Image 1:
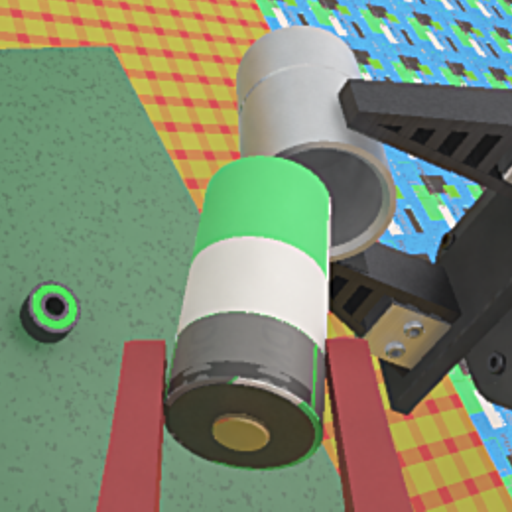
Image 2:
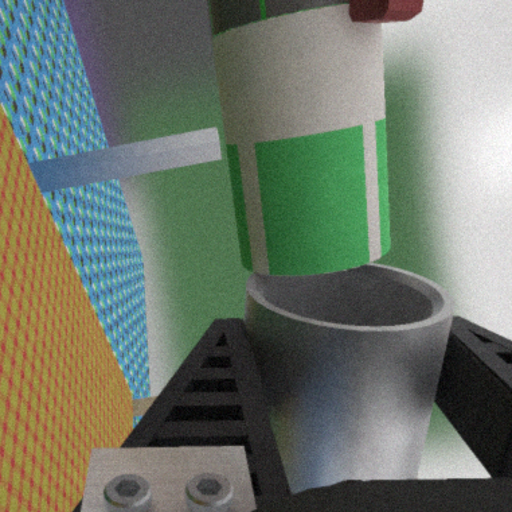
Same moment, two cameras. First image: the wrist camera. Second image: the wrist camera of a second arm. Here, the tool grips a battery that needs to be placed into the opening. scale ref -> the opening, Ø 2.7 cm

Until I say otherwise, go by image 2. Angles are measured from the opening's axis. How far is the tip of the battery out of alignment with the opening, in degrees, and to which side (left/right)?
10.4 degrees, right
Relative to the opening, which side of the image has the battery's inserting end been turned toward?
Right
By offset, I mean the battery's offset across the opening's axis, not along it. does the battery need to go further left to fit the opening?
no
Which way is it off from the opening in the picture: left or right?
Left
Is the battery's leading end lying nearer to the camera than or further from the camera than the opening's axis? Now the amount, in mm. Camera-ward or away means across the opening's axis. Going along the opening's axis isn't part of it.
further, 9.9 mm
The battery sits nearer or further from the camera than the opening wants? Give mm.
Further, 9.9 mm.
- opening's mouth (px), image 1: (319, 204)
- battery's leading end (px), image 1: (267, 201)
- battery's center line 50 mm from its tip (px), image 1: (241, 428)
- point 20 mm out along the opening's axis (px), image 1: (331, 272)
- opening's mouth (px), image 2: (346, 289)
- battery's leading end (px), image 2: (313, 255)
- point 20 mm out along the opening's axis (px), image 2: (362, 163)
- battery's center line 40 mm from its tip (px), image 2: (291, 7)
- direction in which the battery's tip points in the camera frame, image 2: [0.17, 0.92, 0.34]
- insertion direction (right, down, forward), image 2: [0.00, 0.91, 0.41]
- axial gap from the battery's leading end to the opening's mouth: 2.3 mm
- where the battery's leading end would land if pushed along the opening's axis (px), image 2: (312, 267)
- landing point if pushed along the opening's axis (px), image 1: (266, 194)
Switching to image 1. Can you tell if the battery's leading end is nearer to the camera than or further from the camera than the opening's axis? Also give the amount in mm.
nearer, 4.4 mm
